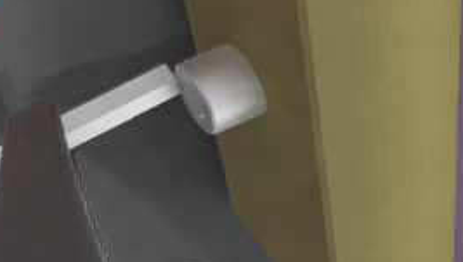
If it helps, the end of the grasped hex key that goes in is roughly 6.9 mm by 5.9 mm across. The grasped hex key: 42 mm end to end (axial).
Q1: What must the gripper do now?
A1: Swing the grasped hex key's rear end 3° up in the image, pivoting on its tip. Shift the grasped hex key 5.0 mm down in the image and 5.2 mm towards the camera. Then push it straight in.

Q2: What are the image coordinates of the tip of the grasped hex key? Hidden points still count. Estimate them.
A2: [170, 76]

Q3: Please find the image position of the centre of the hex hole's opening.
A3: [193, 99]

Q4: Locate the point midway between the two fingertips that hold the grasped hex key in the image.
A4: [40, 130]

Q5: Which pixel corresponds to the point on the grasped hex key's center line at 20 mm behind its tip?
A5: [73, 125]

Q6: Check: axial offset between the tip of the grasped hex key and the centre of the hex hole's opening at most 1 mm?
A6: yes

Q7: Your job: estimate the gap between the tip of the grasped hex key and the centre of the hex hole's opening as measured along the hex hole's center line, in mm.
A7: 0.3 mm

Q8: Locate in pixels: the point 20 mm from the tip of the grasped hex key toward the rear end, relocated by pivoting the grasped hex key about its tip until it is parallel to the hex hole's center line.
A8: [70, 119]

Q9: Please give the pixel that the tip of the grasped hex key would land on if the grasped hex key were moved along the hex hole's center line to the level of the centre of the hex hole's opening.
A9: [172, 76]

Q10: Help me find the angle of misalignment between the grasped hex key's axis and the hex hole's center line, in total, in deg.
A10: 3°
